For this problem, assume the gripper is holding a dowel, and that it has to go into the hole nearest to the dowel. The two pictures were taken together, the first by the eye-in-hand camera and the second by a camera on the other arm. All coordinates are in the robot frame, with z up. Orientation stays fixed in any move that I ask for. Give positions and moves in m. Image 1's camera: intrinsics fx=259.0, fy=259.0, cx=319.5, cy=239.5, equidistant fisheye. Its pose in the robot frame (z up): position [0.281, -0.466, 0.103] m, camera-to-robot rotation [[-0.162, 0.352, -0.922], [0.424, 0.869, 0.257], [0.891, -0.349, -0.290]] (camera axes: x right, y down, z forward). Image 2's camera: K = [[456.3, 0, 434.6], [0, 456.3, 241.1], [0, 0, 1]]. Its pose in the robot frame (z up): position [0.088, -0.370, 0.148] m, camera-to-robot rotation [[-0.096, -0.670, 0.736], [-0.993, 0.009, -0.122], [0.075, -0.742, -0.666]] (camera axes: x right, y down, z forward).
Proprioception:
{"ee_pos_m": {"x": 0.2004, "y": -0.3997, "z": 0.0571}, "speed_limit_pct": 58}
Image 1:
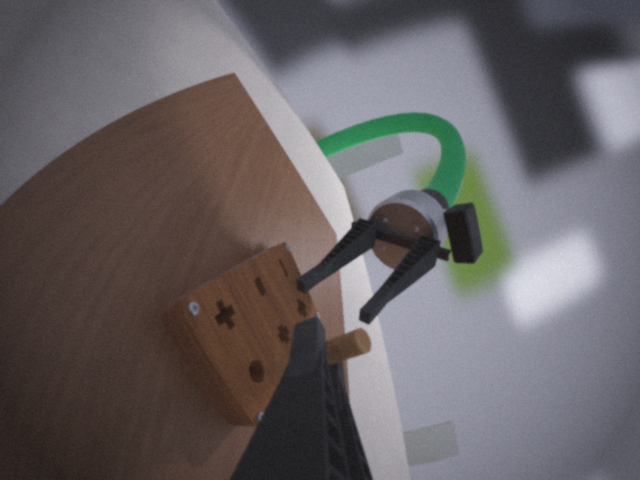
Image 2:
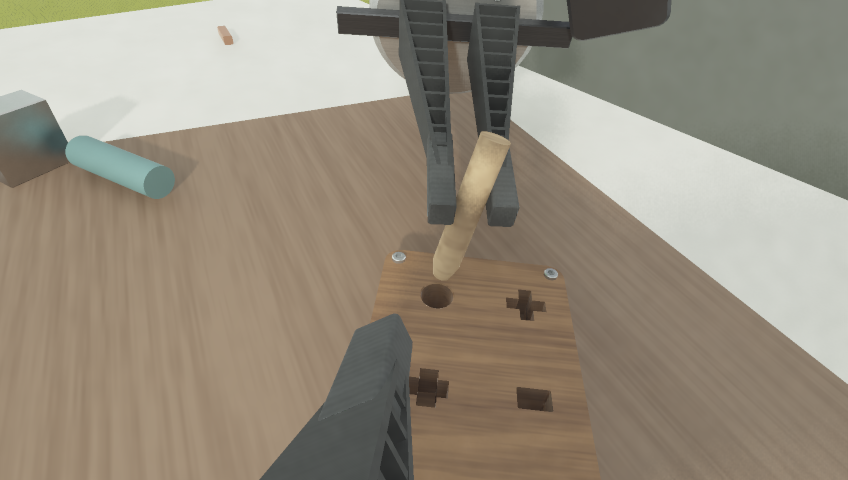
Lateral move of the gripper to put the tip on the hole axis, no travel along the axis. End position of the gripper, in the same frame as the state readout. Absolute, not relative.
{"x": 0.2002, "y": -0.3990, "z": 0.0571}
